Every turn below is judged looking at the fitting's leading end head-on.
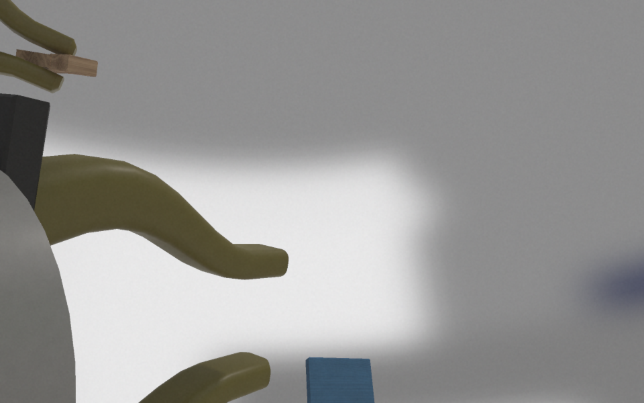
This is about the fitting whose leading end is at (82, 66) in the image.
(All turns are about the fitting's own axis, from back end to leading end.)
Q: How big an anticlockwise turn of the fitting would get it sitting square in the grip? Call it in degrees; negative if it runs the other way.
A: -15.9
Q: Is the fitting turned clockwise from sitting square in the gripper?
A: No
